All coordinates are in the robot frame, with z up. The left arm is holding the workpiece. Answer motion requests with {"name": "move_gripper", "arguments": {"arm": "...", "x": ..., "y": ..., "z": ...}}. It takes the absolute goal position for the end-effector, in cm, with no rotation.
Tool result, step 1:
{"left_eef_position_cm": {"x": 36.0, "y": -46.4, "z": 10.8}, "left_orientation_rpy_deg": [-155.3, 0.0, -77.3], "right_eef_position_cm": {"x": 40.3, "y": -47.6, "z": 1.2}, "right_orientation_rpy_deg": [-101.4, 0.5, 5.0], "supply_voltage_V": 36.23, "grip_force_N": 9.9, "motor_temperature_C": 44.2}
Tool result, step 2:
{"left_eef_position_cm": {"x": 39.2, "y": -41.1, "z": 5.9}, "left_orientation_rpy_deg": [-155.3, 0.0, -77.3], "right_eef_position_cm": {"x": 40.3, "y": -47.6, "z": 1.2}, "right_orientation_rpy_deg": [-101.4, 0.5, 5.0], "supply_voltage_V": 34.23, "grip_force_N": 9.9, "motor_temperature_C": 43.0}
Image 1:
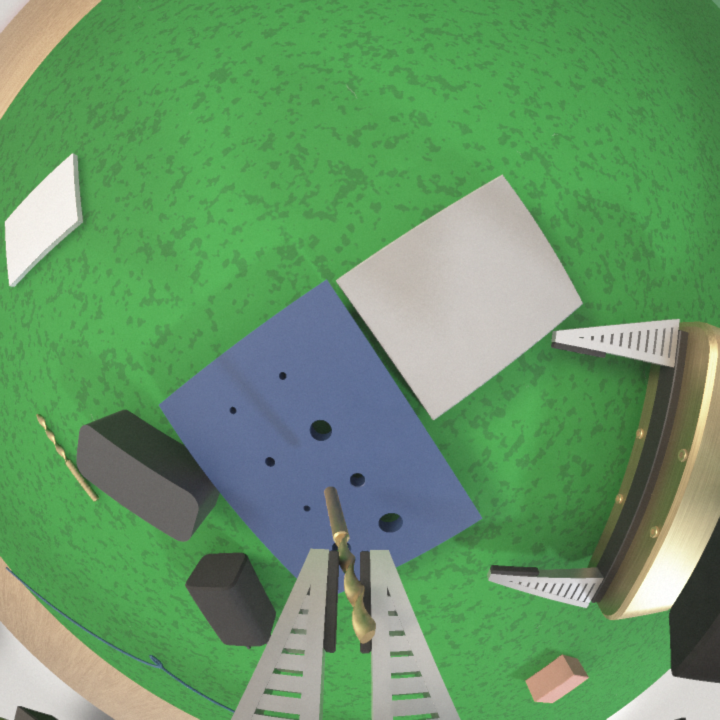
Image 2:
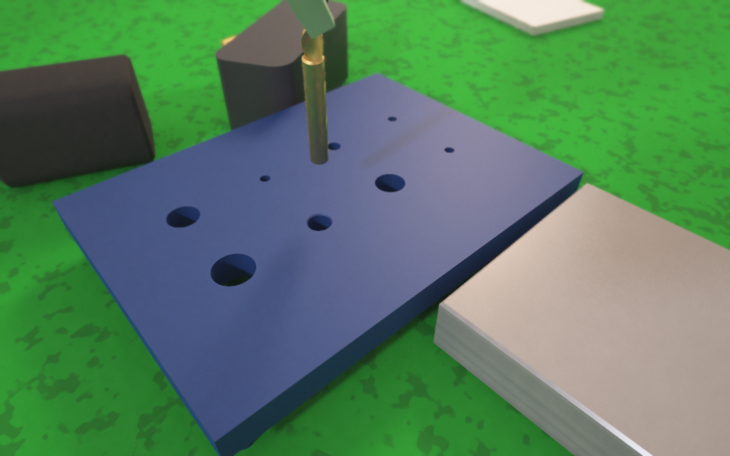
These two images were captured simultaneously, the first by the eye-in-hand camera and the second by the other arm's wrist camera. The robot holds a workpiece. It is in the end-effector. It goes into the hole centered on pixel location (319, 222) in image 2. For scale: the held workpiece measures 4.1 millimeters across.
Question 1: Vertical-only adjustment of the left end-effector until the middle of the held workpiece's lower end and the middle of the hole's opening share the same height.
{"name": "move_gripper", "arguments": {"arm": "left", "x": 39.2, "y": -41.1, "z": 4.8}}
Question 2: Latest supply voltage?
34.23 V
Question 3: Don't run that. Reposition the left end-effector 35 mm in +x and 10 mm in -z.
{"name": "move_gripper", "arguments": {"arm": "left", "x": 42.7, "y": -41.1, "z": 4.9}}
